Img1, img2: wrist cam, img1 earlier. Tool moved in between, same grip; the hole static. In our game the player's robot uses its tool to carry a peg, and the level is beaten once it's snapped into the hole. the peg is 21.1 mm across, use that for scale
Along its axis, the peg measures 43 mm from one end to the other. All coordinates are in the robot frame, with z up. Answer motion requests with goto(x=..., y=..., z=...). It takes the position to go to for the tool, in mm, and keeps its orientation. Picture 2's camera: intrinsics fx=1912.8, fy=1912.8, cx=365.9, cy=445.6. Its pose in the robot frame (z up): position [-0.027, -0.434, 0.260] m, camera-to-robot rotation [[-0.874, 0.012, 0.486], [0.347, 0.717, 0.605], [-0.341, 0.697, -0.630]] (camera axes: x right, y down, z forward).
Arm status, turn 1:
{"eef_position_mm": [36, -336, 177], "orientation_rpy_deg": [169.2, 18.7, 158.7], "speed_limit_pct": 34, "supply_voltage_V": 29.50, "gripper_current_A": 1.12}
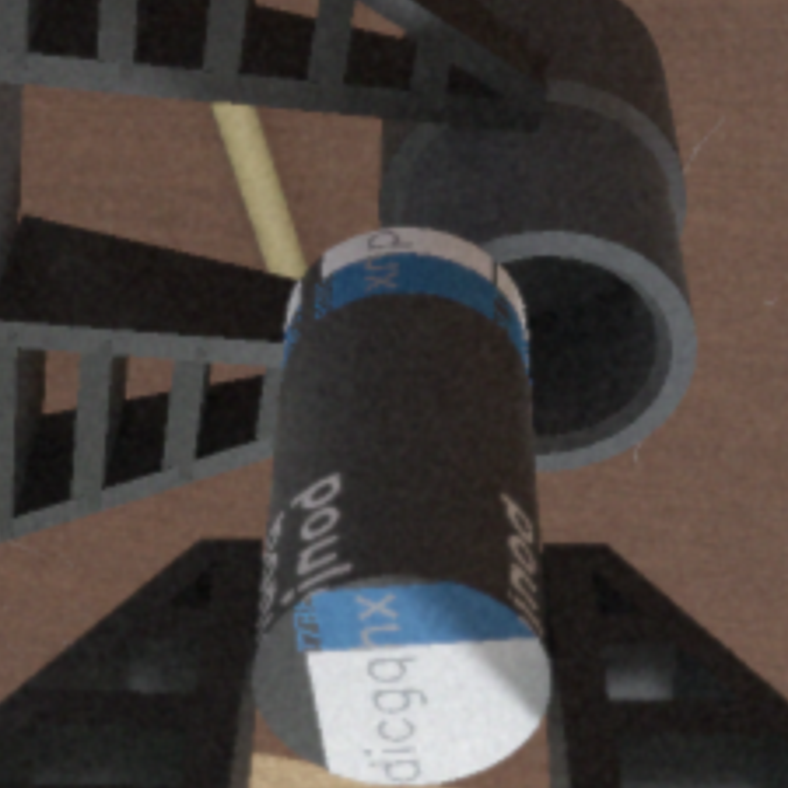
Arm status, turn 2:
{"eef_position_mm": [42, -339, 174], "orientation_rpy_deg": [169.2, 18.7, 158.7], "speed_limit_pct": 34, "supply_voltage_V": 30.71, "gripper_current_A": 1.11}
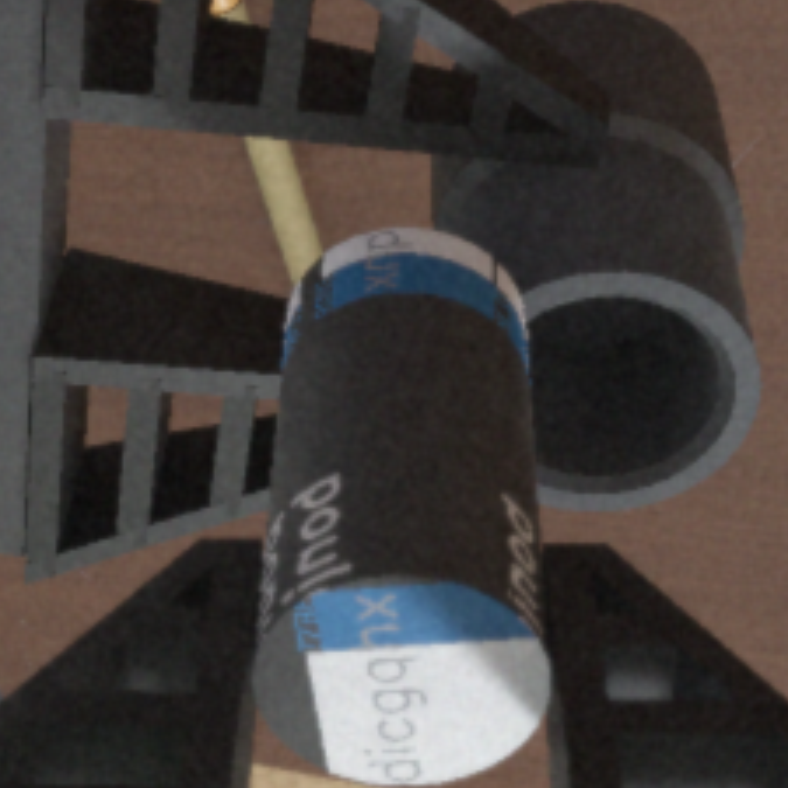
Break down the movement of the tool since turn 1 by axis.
[6, -3, -3]

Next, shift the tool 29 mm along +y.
goto(x=42, y=-310, z=174)
